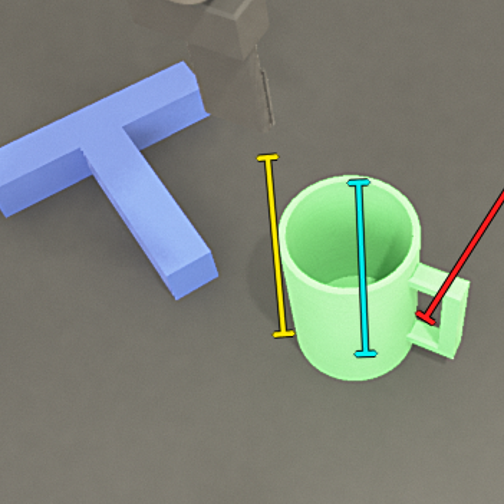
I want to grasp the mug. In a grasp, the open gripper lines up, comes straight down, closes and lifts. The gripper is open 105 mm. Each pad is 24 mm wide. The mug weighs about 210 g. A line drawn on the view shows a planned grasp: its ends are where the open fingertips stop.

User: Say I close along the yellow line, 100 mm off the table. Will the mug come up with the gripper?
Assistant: No.
